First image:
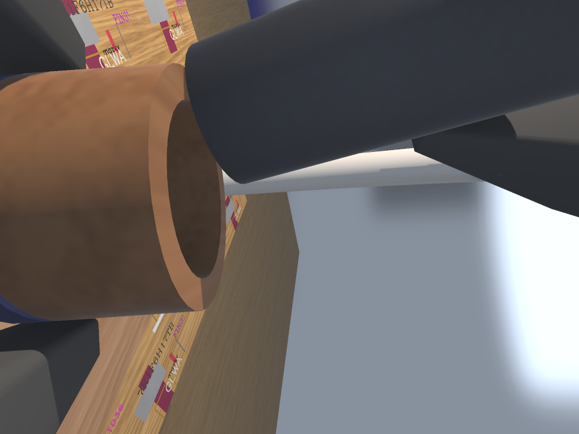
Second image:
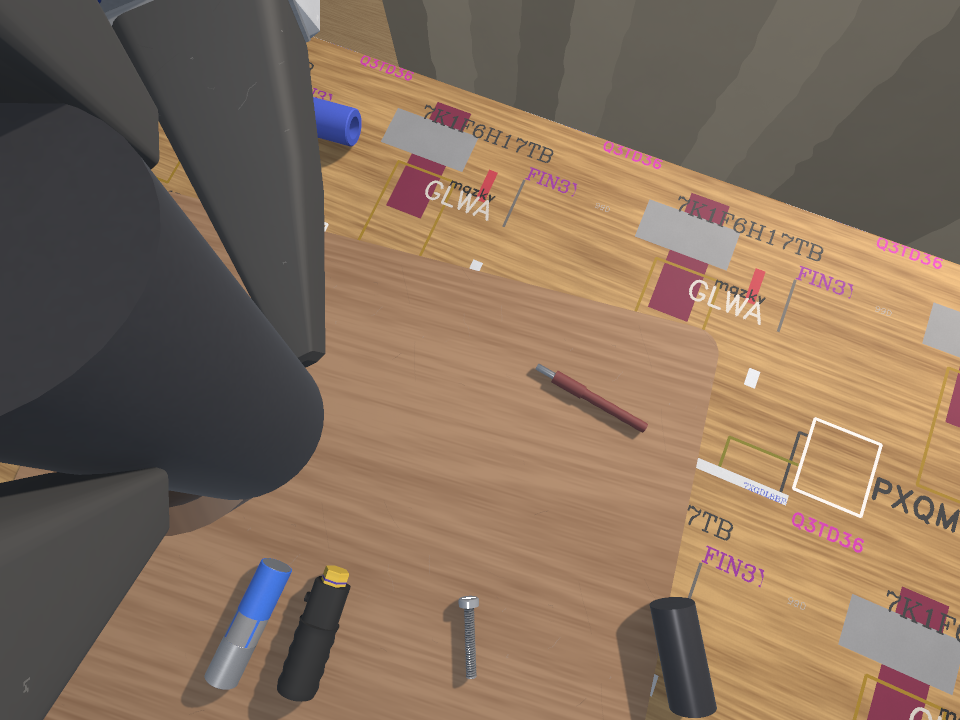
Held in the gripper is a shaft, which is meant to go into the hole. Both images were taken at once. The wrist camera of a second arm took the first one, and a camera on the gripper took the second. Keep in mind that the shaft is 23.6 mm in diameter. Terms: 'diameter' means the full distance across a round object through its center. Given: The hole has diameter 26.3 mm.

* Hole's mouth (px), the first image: [201, 191]
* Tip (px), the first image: [226, 117]
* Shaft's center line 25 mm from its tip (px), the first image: [373, 68]
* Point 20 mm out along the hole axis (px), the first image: [332, 182]
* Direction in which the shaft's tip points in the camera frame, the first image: [-0.94, 0.22, 0.24]
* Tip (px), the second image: [245, 420]
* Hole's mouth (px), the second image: [160, 424]
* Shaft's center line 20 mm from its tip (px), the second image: [185, 384]
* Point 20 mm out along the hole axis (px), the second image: [68, 439]
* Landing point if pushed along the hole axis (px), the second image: [253, 418]
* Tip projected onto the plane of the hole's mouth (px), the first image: [205, 118]

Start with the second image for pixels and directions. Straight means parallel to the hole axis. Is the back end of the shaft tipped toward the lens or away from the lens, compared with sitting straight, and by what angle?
Toward the lens, 4.2°

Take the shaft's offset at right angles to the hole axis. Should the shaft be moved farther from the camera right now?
Yes

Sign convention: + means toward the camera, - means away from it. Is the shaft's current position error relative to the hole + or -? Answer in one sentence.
The error is +.

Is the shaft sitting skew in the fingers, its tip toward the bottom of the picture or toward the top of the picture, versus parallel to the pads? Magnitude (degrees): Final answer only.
16.6 degrees down

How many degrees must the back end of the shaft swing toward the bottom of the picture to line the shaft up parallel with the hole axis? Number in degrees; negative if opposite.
16.2

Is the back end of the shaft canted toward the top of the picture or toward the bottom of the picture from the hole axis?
Up
